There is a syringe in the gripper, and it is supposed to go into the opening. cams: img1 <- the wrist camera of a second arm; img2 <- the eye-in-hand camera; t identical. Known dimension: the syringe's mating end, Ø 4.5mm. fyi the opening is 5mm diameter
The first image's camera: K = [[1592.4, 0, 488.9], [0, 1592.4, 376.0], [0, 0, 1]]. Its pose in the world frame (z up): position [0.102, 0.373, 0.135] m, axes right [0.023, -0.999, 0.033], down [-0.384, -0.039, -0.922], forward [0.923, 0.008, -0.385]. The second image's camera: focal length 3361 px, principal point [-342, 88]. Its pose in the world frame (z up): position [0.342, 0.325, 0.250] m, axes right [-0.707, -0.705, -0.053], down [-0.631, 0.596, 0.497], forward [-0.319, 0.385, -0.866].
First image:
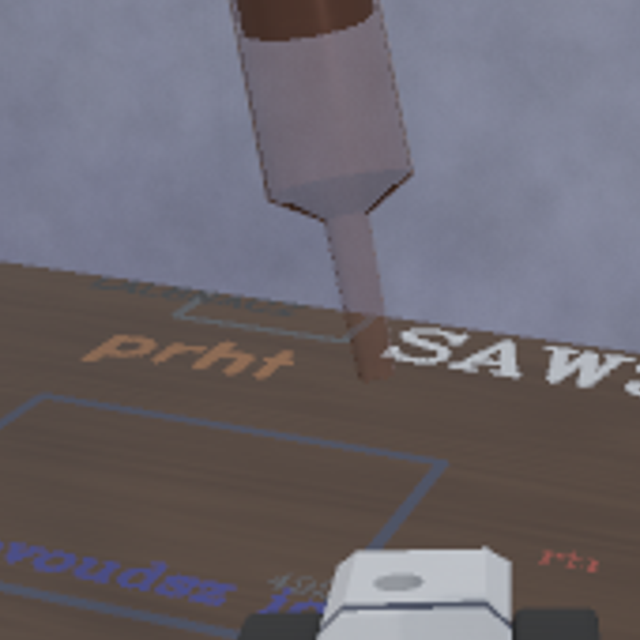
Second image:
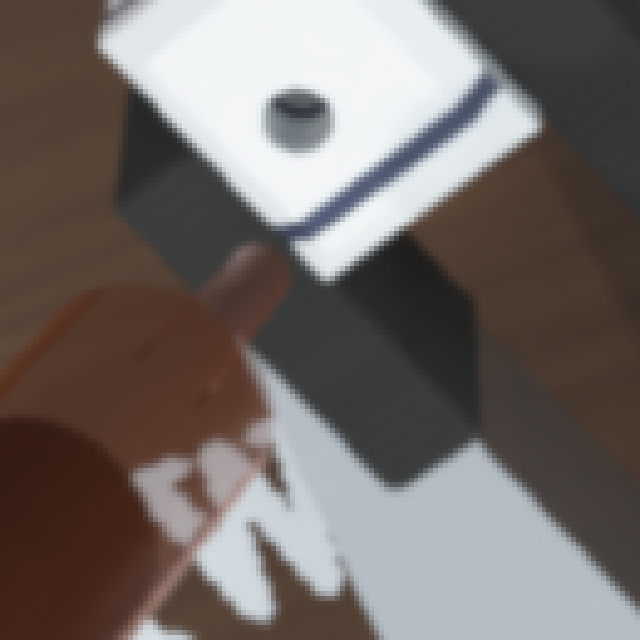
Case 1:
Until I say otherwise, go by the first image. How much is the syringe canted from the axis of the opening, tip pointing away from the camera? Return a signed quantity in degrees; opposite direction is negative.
-14

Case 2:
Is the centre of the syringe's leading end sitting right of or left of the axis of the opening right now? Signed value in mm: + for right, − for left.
-1

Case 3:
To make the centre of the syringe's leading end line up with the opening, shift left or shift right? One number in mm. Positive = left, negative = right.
-1

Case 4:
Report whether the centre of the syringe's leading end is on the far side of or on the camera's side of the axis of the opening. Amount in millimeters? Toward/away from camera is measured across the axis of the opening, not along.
0 mm

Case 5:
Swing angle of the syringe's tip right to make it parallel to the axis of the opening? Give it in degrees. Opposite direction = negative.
-8

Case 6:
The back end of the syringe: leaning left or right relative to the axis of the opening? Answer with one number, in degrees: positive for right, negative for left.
-8
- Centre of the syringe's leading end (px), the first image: [377, 379]
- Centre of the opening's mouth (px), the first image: [398, 582]
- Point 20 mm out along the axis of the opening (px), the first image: [390, 385]
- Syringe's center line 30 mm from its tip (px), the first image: [318, 73]
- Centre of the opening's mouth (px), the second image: [297, 121]
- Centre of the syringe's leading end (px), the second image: [262, 271]
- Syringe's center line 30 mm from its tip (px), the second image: [77, 486]
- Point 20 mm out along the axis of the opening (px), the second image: [281, 260]
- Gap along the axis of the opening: 21 mm
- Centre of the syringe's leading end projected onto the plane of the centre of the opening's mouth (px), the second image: [280, 127]
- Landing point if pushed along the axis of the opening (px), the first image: [386, 581]
